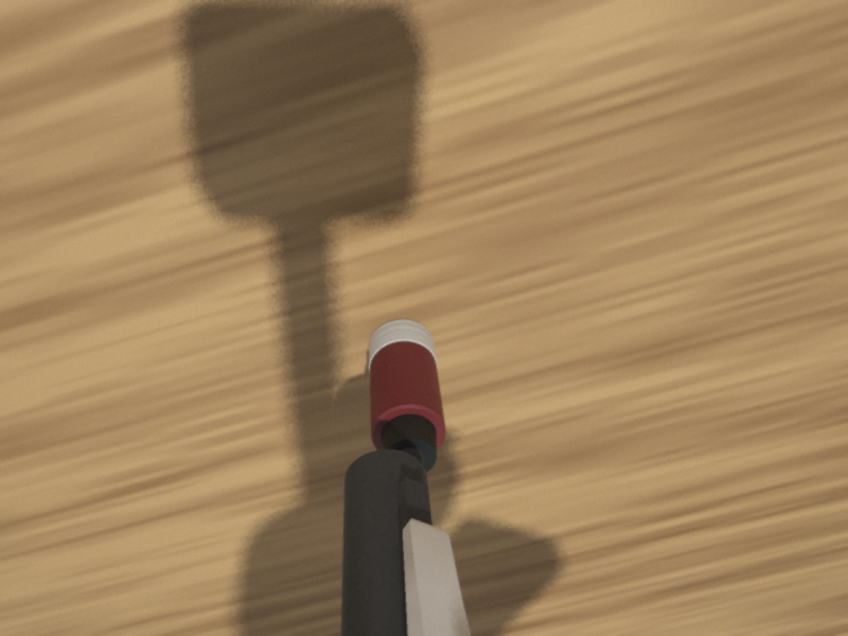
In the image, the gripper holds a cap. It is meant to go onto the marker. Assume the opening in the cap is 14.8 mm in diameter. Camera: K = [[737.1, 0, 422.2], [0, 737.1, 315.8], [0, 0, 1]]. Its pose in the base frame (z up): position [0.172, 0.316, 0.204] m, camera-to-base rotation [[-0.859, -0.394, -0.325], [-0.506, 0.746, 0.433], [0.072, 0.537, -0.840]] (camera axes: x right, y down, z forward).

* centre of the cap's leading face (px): [385, 479]
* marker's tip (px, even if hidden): [412, 474]
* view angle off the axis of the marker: 45°
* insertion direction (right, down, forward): [-0.07, -0.54, 0.84]
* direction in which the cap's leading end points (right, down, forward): [-0.07, -0.54, 0.84]
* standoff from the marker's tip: 4.0 mm
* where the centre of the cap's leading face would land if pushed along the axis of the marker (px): [385, 466]
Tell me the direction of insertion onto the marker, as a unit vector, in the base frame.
[0.00, 0.00, -1.00]
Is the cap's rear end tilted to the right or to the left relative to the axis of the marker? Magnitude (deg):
0°
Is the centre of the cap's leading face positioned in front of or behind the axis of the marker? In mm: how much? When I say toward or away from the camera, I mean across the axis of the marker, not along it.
3.2 mm in front
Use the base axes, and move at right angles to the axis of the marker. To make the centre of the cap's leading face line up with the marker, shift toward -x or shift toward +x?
-x
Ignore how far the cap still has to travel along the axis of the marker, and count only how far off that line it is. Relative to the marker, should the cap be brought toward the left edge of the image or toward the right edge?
It should be brought toward the right edge.
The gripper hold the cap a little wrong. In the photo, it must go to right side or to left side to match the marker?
Right side
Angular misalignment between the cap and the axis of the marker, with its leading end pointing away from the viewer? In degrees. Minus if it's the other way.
0
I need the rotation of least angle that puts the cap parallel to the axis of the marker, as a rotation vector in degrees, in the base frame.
[0, 0, 0]
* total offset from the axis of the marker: 6.7 mm
